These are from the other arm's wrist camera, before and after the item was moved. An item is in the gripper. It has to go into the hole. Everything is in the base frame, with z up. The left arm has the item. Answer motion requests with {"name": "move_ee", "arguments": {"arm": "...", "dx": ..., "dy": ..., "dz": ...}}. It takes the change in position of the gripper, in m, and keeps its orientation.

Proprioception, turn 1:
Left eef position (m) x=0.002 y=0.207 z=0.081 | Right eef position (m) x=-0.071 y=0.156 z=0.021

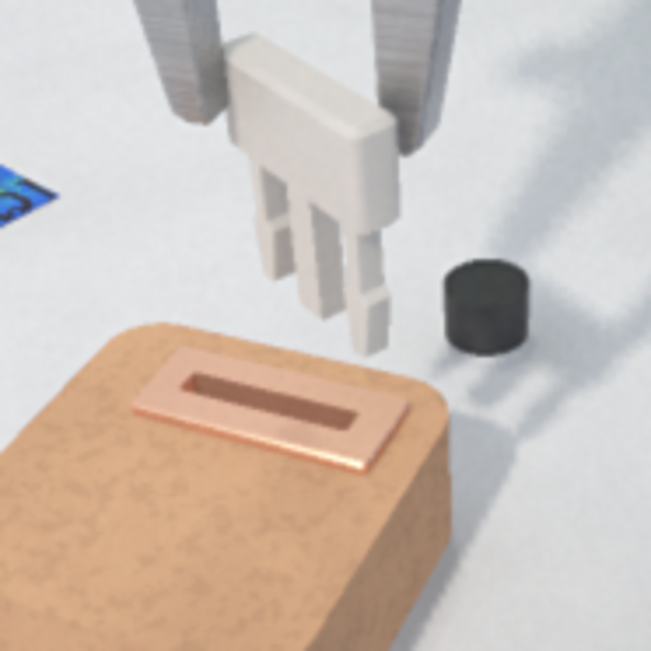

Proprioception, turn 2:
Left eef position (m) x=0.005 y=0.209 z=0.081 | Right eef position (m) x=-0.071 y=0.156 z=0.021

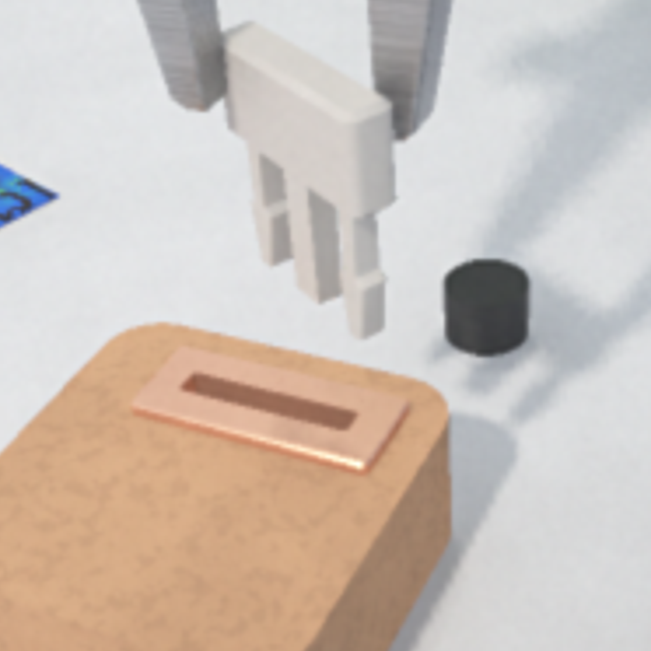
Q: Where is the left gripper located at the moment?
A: x=0.005 y=0.209 z=0.081

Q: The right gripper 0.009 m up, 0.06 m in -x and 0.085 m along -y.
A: {"name": "move_ee", "arguments": {"arm": "right", "dx": -0.060, "dy": -0.085, "dz": 0.009}}

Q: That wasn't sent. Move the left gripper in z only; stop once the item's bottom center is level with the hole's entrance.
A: {"name": "move_ee", "arguments": {"arm": "left", "dx": 0.000, "dy": 0.000, "dz": -0.023}}
